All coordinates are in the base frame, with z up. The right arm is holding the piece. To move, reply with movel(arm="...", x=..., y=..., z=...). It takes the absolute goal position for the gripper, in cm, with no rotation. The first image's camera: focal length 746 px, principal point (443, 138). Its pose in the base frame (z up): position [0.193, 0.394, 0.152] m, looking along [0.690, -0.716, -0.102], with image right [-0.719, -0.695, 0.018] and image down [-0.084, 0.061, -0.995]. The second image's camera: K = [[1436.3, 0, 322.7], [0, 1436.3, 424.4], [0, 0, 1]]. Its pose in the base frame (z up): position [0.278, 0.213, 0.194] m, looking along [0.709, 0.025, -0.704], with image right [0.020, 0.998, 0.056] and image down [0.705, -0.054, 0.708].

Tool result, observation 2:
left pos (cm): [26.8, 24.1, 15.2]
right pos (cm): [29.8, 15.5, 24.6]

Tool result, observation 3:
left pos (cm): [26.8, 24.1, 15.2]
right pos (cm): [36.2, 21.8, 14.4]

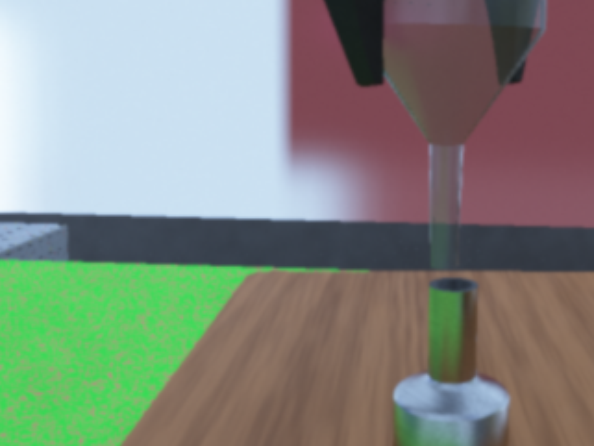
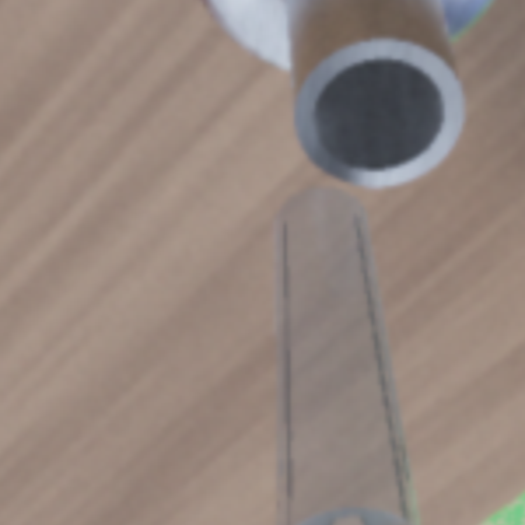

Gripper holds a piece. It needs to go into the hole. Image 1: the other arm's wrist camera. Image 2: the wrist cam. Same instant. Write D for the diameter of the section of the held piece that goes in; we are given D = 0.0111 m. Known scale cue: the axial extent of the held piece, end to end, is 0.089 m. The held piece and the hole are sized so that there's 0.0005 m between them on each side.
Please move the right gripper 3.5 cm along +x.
movel(arm="right", x=39.7, y=21.8, z=14.4)

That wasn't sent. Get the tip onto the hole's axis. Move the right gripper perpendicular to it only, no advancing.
movel(arm="right", x=35.2, y=22.4, z=14.4)
